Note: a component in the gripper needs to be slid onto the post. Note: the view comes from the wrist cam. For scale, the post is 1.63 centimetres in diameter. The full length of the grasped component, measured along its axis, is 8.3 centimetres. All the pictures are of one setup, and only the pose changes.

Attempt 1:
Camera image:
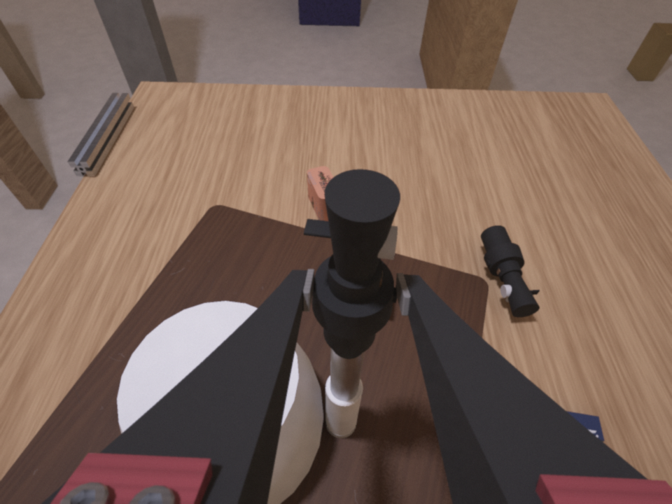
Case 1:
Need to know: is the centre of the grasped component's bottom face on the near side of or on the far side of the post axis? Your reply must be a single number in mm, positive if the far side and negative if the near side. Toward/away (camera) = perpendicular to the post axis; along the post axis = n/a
0
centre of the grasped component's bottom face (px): (349, 331)
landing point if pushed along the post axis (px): (348, 342)

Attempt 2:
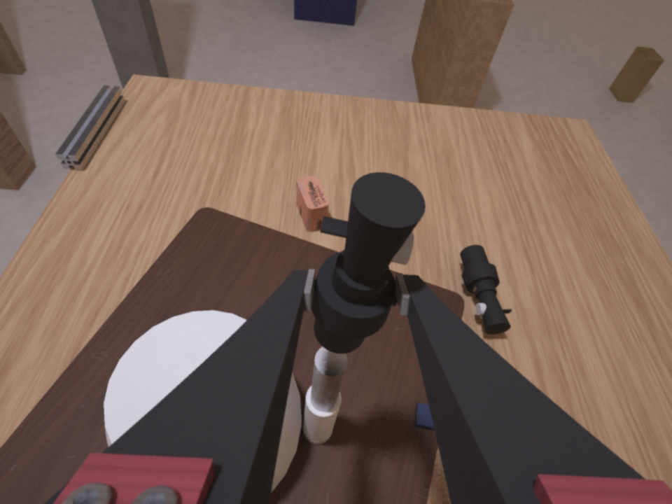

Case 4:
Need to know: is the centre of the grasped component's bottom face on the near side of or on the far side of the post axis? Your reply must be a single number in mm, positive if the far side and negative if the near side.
3
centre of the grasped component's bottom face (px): (339, 329)
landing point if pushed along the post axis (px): (334, 355)

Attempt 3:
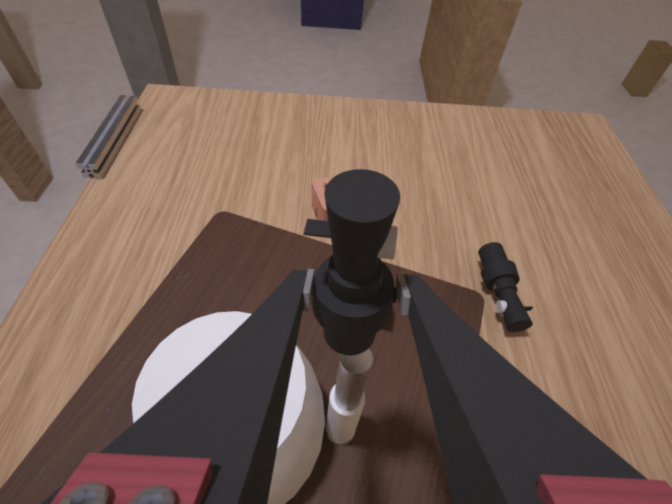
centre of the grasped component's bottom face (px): (349, 331)
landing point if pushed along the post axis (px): (345, 355)

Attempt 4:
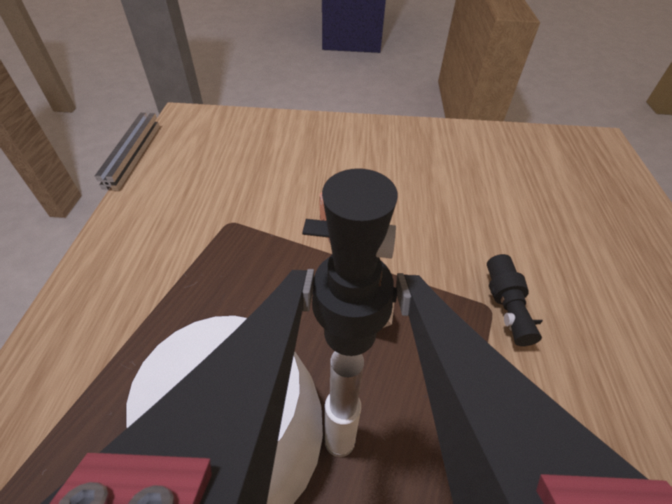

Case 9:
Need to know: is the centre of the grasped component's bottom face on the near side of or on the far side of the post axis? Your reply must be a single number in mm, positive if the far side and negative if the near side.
2
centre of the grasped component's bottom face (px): (350, 331)
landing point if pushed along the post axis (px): (347, 358)

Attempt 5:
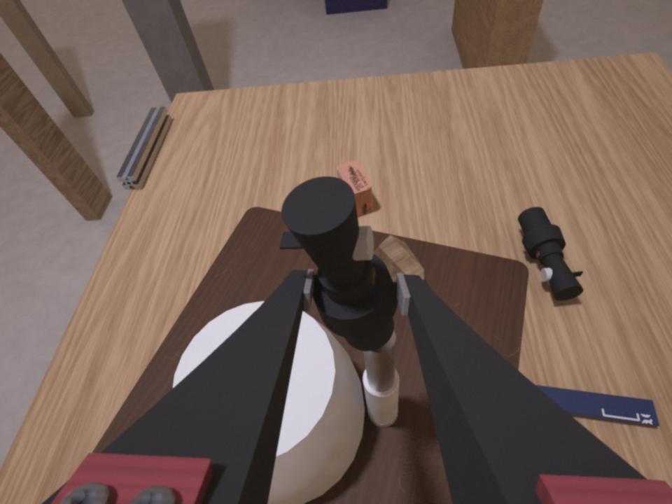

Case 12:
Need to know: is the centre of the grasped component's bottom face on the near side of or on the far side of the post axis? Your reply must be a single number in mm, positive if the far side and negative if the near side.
-3
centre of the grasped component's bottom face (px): (368, 326)
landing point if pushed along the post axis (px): (369, 342)

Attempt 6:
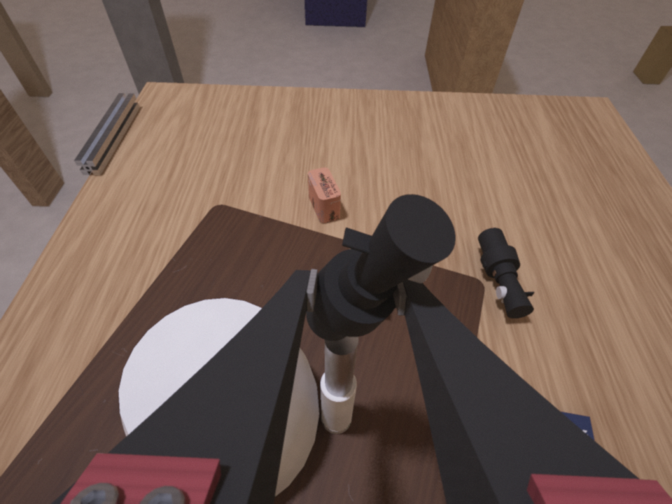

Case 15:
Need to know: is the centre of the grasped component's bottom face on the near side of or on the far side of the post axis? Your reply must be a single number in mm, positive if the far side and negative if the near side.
2
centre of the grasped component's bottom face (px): (330, 315)
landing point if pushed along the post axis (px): (330, 334)

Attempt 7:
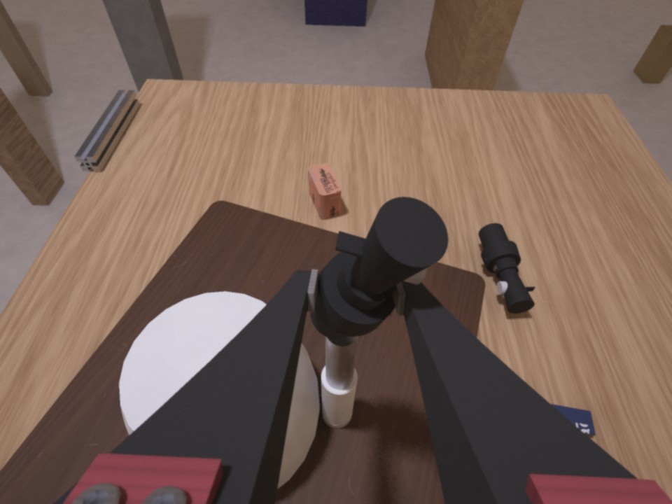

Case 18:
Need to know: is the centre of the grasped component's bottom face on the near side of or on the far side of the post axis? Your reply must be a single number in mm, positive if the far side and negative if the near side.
1
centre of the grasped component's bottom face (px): (335, 313)
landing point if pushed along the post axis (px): (334, 329)

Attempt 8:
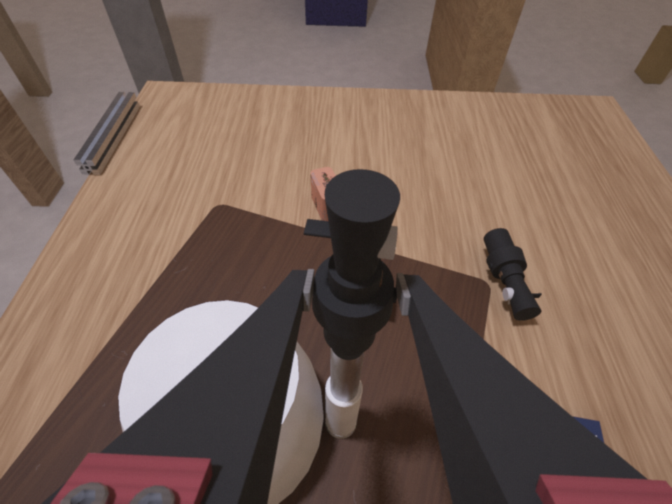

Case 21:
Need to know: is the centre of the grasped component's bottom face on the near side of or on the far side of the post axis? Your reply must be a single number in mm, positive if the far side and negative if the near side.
0
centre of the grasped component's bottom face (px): (349, 331)
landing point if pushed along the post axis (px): (348, 343)
